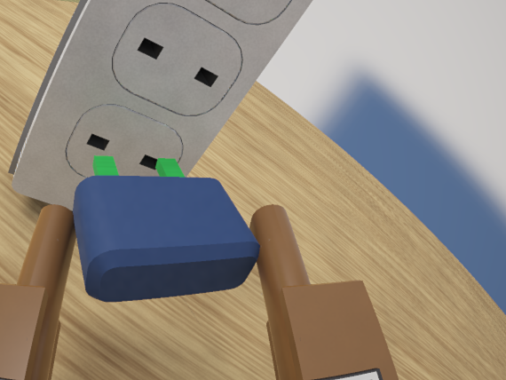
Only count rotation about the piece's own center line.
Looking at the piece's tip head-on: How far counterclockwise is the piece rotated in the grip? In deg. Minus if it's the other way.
14
